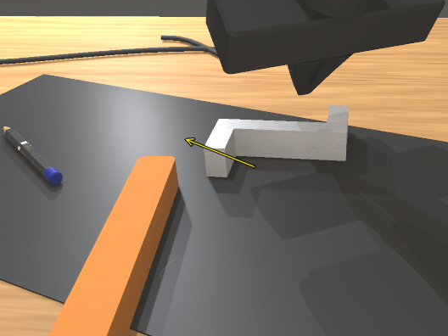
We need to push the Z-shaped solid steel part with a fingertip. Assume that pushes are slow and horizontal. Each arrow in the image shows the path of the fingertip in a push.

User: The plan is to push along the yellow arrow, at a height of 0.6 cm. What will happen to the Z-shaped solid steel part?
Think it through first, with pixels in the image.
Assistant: The push goes from (254, 166) to (186, 139).
In the image, it goes mostly left.
The center of mass is at (281, 139). Projected to the push's height, it's at (281, 146).
The push's line passes below the center of mass.
Pushing left, below the center of mass, turns it clockwise.
Answer: It slides, and turns clockwise by about 35° (seen from above).
